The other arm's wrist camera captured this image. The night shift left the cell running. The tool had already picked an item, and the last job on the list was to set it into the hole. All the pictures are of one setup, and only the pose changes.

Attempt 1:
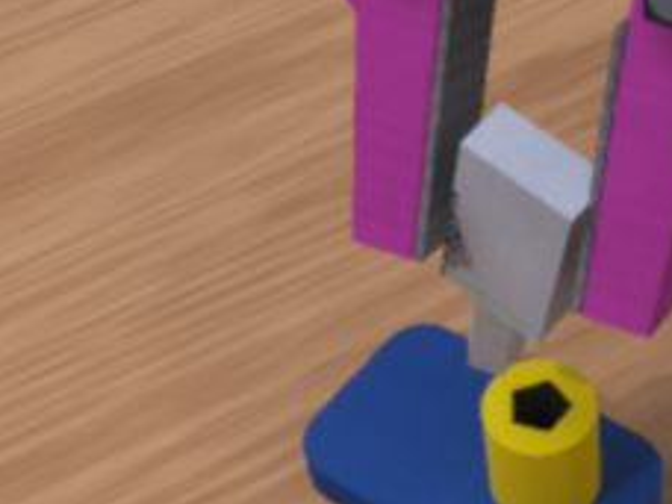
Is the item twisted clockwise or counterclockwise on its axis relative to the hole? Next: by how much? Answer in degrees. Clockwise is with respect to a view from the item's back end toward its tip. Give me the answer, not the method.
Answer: 0°

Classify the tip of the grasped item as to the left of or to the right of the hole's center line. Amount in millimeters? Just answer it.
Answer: 4.9 mm left

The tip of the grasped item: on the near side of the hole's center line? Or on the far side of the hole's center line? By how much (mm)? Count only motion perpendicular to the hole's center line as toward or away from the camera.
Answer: 0.3 mm to the near side
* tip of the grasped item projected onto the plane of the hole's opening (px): (499, 412)

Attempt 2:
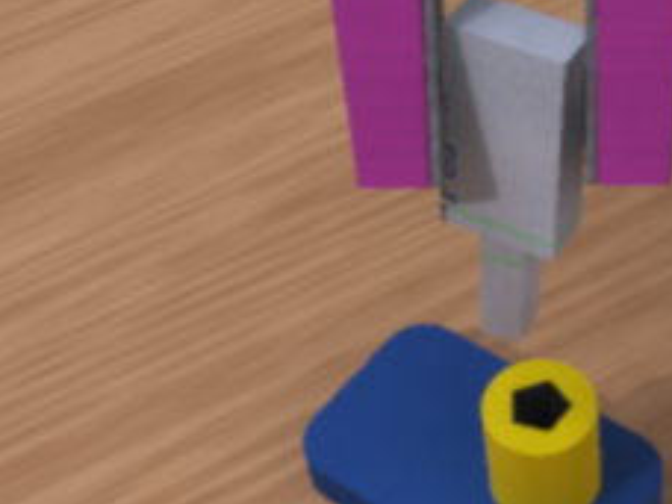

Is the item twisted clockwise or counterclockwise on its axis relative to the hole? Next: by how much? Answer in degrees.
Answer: 9° counterclockwise

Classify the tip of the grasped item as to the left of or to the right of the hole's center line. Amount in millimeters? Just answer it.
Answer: 2.9 mm left

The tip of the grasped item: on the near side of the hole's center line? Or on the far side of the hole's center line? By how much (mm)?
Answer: 1.9 mm to the near side
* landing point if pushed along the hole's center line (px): (516, 420)

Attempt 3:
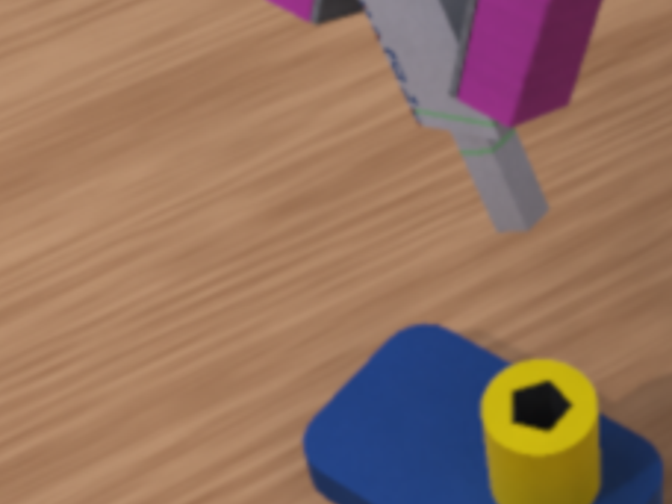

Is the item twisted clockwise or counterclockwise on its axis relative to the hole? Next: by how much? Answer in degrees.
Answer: 2° clockwise

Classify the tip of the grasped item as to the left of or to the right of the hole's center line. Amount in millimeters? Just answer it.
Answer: 0.2 mm left

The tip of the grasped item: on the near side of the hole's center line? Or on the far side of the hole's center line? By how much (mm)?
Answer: 10.5 mm to the far side
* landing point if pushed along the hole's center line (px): (531, 337)

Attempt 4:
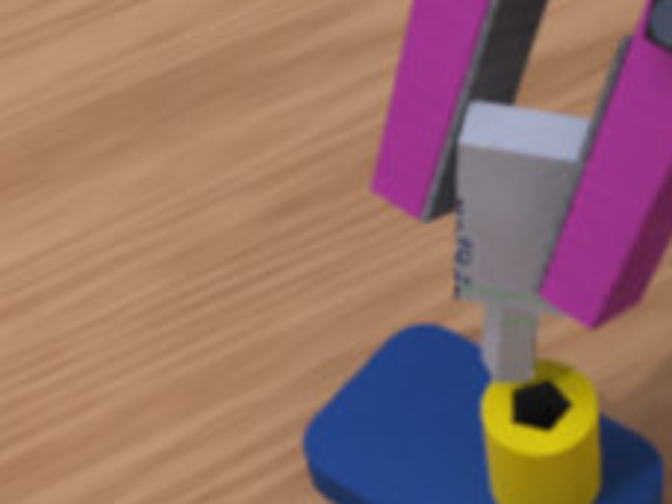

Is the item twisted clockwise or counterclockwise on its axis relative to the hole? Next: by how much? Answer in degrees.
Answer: 26° counterclockwise

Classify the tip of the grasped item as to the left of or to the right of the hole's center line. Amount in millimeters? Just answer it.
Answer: 3.1 mm left

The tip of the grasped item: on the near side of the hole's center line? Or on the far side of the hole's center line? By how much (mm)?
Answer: 4.0 mm to the far side
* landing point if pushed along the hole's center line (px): (511, 381)

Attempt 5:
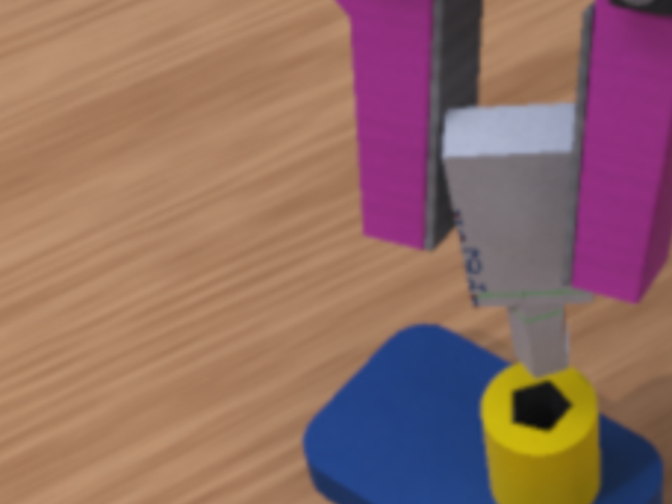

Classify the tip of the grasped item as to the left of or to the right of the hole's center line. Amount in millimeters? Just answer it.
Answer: 1.1 mm right

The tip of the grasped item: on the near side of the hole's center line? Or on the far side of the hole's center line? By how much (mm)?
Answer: 1.4 mm to the far side
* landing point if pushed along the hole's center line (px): (547, 395)

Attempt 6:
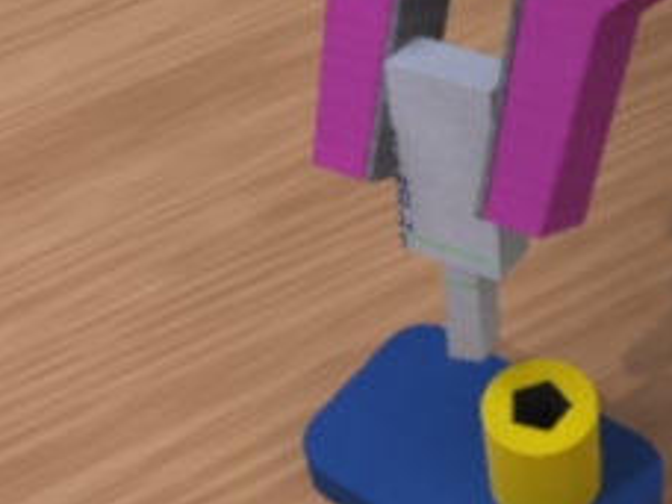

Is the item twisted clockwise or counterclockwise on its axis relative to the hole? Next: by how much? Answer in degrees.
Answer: 6° counterclockwise

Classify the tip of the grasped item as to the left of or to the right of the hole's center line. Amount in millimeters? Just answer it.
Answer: 7.4 mm left

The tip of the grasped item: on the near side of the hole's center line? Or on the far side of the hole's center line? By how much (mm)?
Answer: 6.4 mm to the far side
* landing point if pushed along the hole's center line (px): (474, 370)
